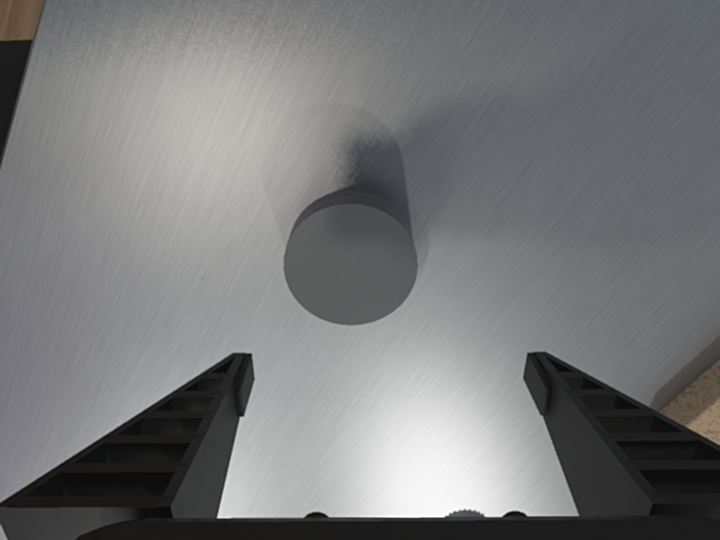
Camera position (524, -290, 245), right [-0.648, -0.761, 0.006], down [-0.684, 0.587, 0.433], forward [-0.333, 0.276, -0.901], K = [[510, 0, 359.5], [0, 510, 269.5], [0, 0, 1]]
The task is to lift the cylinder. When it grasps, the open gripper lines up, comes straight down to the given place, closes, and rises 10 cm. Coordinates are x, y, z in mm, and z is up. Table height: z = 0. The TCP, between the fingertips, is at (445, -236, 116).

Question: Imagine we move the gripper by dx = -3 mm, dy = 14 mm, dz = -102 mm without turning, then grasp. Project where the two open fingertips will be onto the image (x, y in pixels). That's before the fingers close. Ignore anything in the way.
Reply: (275, 261) and (443, 261)

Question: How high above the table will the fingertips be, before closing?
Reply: 14 mm

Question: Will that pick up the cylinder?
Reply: Yes.
